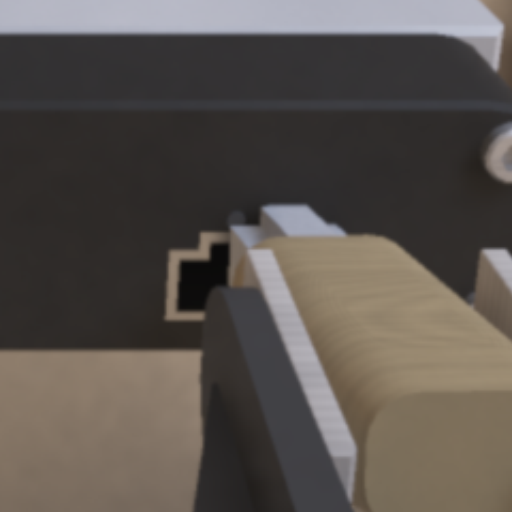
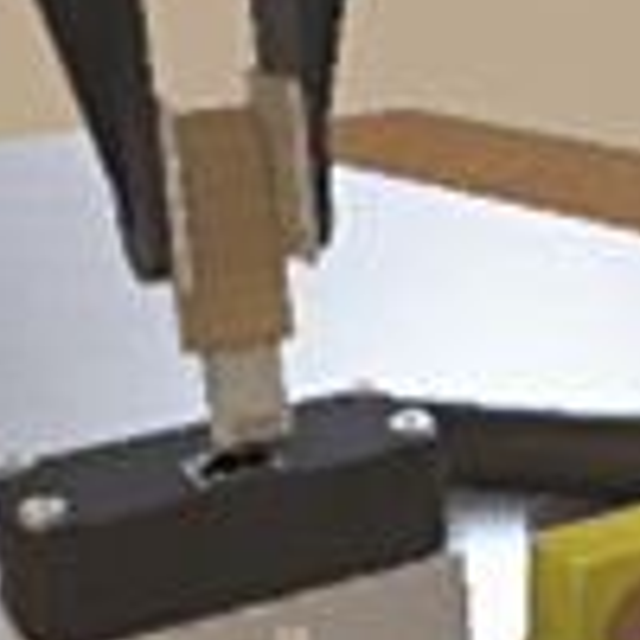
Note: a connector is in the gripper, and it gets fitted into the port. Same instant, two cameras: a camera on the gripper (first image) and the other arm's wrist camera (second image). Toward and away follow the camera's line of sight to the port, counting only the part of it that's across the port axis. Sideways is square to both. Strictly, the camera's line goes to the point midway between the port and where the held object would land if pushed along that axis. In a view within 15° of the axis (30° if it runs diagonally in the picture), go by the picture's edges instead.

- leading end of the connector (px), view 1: (281, 254)
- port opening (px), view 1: (230, 285)
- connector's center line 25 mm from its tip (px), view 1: (351, 333)
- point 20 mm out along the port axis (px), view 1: (266, 393)
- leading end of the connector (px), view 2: (252, 439)
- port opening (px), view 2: (233, 464)
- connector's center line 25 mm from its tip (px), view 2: (230, 284)
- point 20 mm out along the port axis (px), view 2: (220, 343)
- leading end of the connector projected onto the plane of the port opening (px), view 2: (253, 447)
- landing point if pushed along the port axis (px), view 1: (279, 247)
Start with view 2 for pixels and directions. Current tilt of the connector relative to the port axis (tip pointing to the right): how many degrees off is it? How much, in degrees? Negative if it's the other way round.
2
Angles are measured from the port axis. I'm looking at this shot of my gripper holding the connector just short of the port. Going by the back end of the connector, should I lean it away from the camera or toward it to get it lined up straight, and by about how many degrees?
Toward the camera, 14°
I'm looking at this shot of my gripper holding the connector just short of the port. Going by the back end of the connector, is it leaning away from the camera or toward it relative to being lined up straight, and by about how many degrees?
Away from the camera, 14°
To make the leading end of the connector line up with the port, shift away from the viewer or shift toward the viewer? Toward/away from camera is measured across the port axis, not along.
toward
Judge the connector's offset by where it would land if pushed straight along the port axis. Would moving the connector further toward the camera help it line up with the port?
Yes
